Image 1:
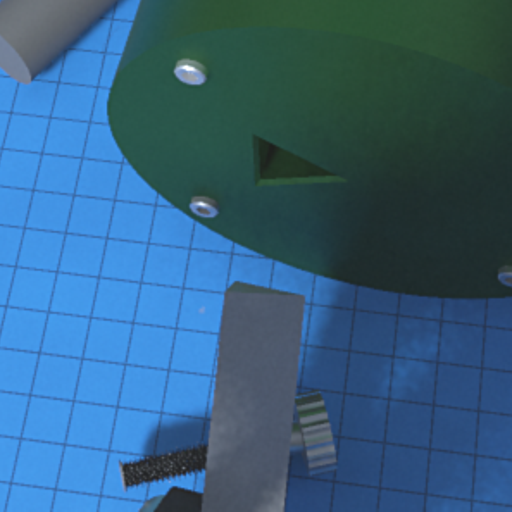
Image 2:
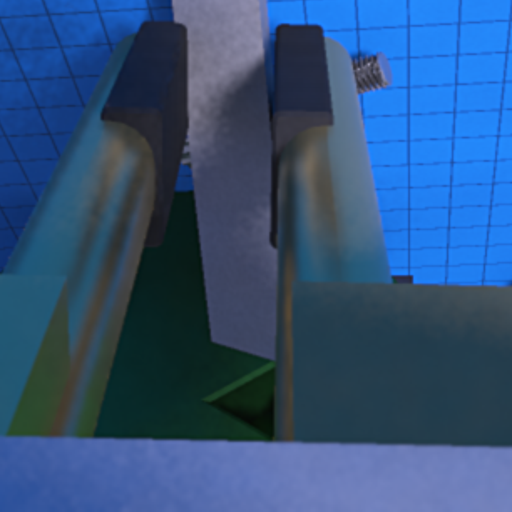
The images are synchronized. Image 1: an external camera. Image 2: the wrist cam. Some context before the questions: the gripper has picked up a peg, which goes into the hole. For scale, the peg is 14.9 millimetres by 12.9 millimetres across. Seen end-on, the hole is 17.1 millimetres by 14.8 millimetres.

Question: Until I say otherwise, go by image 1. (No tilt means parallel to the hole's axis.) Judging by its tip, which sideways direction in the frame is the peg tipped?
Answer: Left
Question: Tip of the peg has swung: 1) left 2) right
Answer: 1
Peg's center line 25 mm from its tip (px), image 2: (251, 197)
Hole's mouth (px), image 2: (267, 400)
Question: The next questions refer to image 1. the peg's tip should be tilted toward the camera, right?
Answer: no
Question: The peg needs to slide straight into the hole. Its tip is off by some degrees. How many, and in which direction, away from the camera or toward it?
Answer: 31 degrees, toward the camera.
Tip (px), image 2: (265, 338)
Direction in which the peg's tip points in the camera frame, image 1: [0.11, -0.99, 0.09]
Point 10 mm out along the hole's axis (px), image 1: (271, 217)
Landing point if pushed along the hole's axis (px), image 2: (264, 395)
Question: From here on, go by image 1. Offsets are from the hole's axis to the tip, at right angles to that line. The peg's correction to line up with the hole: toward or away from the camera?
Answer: Toward
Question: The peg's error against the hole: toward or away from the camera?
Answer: Away
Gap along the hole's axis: 23.0 mm
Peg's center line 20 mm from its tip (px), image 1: (242, 409)
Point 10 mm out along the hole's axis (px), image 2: (267, 377)
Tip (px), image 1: (255, 289)
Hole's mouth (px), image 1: (285, 167)
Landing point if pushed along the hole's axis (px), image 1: (287, 170)
